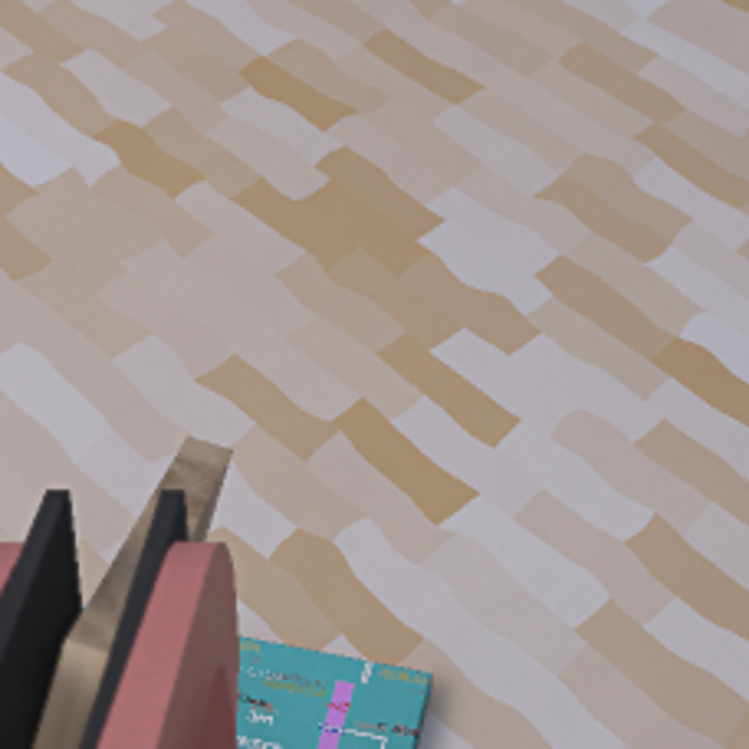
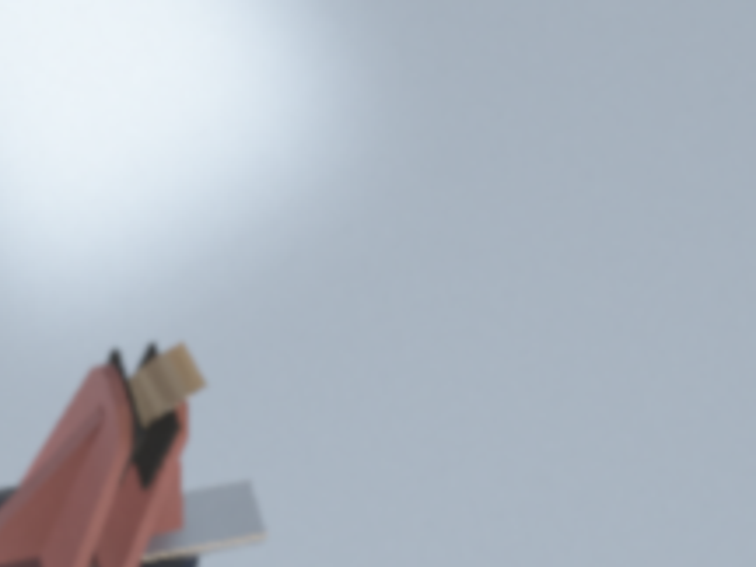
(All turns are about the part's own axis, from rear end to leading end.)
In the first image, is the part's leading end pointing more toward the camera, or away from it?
away

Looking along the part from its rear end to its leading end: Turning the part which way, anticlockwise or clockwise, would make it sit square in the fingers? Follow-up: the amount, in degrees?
18 degrees anticlockwise

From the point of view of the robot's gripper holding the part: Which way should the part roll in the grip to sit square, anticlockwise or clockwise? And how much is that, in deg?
18 degrees anticlockwise
